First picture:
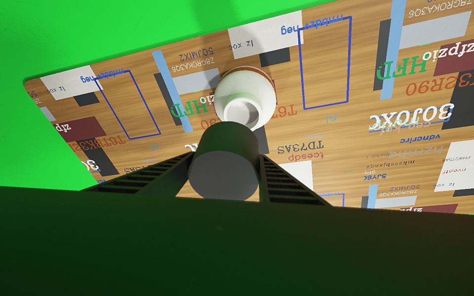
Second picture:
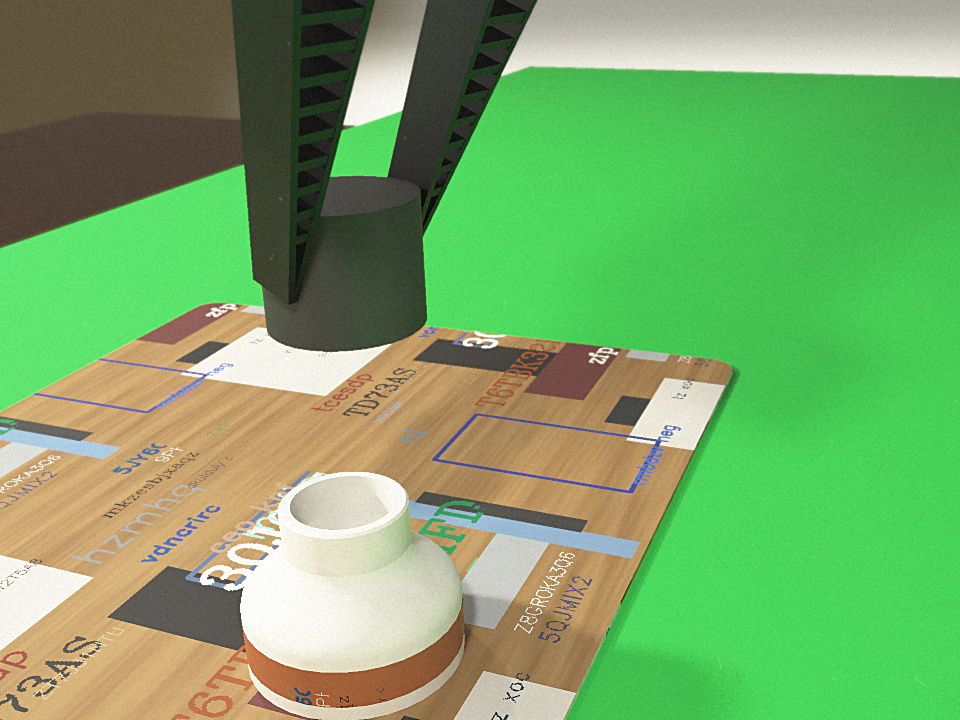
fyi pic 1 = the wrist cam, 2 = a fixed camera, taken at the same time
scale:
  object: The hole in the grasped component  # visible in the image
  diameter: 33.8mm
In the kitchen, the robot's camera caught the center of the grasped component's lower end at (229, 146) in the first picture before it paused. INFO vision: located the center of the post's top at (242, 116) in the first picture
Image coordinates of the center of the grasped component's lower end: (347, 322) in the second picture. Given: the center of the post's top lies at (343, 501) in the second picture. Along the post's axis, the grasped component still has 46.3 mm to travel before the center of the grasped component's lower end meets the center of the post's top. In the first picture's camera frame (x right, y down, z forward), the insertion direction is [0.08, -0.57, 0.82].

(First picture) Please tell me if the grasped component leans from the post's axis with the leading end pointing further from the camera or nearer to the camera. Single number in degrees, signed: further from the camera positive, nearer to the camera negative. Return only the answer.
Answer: 0
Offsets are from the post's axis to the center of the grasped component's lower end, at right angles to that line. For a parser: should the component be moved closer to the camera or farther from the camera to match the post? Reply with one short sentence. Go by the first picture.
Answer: It should be moved farther from the camera.
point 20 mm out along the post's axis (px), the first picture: (240, 128)
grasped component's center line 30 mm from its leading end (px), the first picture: (223, 178)
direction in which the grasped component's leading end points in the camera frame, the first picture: [0.08, -0.57, 0.82]
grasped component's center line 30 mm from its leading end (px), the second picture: (336, 197)
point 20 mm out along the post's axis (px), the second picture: (336, 429)
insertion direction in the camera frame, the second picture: [0.03, 0.92, 0.38]
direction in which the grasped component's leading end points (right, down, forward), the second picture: [0.03, 0.92, 0.38]
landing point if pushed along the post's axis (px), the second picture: (362, 494)
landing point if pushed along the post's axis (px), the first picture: (235, 114)
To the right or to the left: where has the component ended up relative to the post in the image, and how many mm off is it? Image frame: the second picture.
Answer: To the right, 4.9 mm
